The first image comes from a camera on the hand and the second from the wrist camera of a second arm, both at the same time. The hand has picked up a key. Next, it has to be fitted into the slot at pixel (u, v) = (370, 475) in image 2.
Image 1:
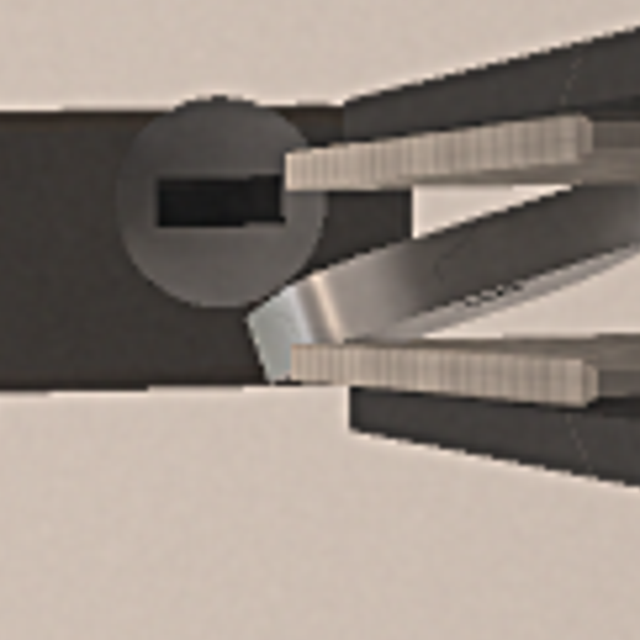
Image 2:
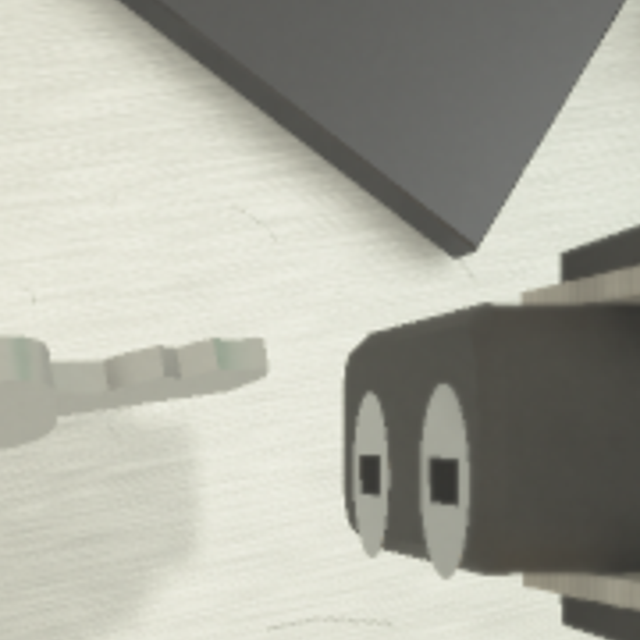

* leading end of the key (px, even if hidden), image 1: (324, 353)
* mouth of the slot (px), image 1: (220, 201)
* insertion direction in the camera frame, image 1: [-0.05, 0.00, 1.00]
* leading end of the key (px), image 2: (264, 357)
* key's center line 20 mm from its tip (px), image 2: (32, 391)
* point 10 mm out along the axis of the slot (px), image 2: (252, 476)
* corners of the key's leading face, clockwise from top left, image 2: (263, 337), (269, 368), (266, 376), (260, 346)
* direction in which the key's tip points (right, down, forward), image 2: [0.98, -0.15, 0.12]
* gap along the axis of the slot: 8 mm
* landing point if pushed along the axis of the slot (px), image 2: (358, 357)
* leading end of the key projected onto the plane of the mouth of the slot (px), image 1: (294, 352)
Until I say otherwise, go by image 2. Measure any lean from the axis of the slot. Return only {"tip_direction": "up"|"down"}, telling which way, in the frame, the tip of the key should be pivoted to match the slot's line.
{"tip_direction": "down"}
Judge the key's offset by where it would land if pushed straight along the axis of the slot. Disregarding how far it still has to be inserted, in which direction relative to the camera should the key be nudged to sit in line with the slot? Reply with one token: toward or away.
toward
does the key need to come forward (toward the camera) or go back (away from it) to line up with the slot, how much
forward, 5 mm
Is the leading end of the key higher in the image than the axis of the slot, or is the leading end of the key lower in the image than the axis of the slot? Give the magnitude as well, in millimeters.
higher, 10 mm
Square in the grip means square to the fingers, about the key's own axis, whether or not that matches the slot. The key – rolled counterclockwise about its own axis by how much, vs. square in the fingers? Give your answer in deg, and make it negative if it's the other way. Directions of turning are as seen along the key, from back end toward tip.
16
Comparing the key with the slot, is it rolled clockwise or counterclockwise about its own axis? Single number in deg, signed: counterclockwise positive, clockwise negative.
16
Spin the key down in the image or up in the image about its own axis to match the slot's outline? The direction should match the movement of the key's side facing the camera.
down
